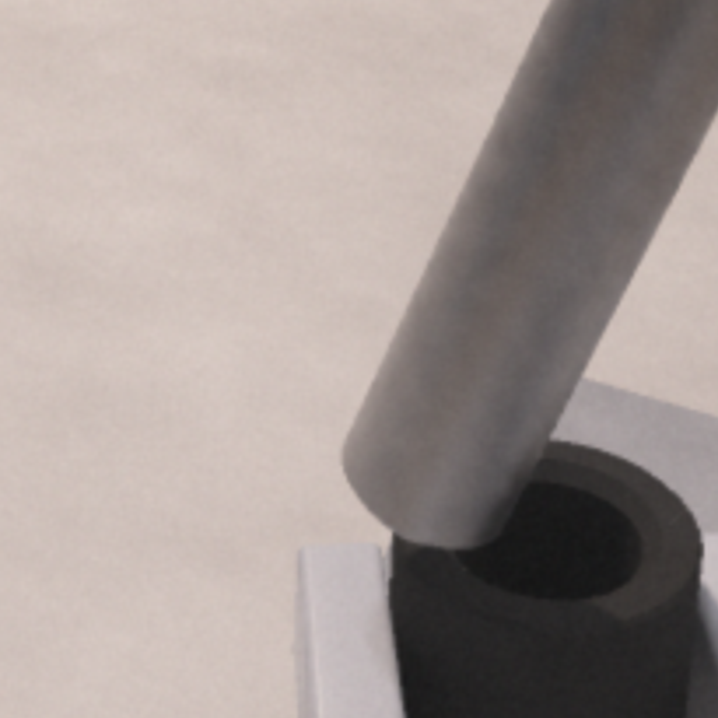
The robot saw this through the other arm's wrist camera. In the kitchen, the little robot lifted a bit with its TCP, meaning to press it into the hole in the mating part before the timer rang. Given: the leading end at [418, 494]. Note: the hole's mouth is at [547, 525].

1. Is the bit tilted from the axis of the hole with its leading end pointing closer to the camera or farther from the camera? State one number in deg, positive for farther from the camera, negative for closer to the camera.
3
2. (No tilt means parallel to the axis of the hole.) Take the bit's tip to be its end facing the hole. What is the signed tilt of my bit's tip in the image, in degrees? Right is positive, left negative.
-19°
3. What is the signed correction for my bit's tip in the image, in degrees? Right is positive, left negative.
19°
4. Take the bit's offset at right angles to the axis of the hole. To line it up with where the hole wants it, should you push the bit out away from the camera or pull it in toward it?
Push out
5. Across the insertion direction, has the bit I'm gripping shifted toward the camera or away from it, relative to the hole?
It has shifted toward the camera.
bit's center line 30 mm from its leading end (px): [588, 147]
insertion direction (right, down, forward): [-0.04, 0.95, 0.31]
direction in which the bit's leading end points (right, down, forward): [-0.36, 0.86, 0.36]
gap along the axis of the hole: 5 mm
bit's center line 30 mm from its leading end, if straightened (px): [440, 104]
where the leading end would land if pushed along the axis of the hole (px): [414, 556]
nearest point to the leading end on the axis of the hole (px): [552, 464]
